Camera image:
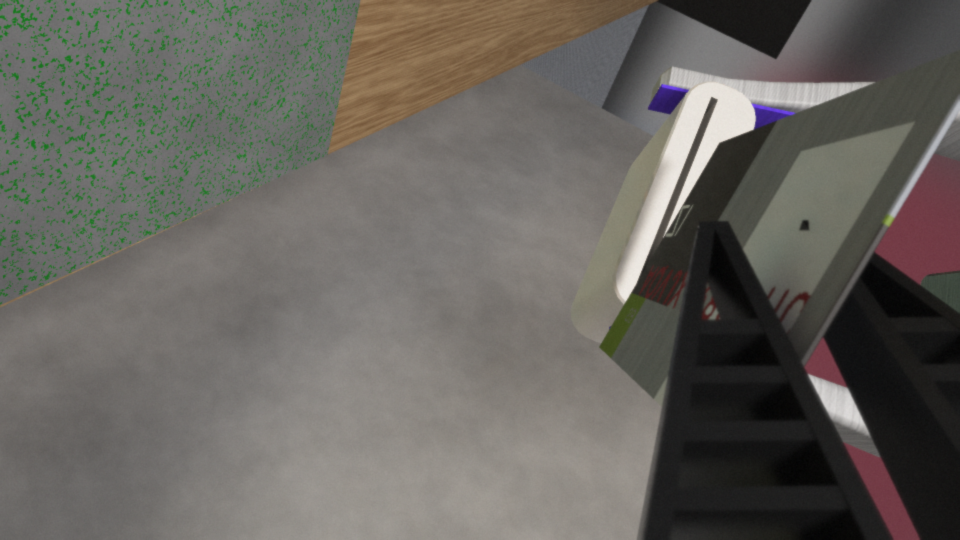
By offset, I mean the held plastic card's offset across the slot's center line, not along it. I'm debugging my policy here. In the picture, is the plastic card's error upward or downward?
Downward
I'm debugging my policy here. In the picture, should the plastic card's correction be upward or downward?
Upward
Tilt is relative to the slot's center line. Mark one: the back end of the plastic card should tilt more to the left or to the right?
right
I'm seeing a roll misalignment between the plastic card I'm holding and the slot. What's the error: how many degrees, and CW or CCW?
5° CW
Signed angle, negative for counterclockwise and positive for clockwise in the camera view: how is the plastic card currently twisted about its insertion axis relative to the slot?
5°
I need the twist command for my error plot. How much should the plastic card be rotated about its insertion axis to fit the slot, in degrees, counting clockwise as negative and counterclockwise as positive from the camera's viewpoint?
5°
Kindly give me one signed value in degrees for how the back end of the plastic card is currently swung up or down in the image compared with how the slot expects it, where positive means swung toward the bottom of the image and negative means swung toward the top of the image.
+15°
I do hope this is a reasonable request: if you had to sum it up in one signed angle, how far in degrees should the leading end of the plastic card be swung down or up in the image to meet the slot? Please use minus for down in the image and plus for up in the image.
-15°
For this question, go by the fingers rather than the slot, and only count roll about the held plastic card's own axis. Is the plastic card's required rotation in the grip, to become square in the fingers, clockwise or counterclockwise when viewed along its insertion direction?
Counterclockwise
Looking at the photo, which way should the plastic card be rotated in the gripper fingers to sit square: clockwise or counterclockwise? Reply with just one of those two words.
counterclockwise
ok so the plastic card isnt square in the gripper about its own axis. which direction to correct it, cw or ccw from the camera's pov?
ccw
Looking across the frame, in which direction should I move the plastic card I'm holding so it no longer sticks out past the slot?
To the right.
